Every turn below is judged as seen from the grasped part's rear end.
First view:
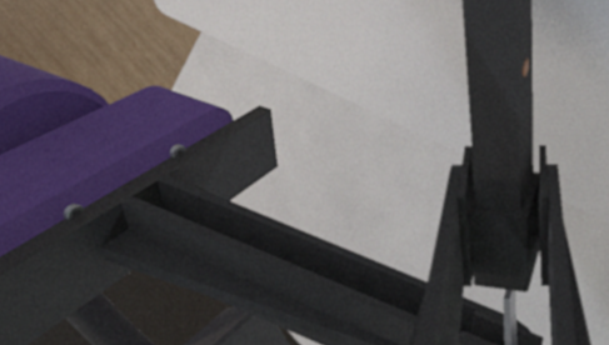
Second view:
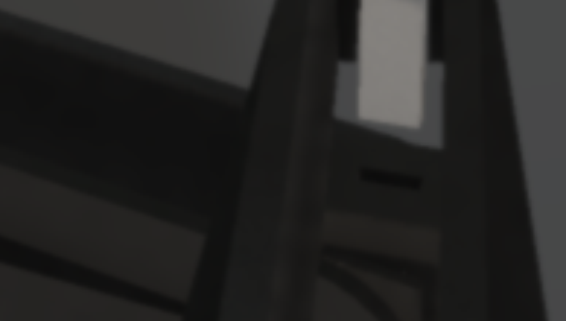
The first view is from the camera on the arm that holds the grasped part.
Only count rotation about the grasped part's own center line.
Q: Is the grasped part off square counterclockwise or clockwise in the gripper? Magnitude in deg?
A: clockwise, 11°
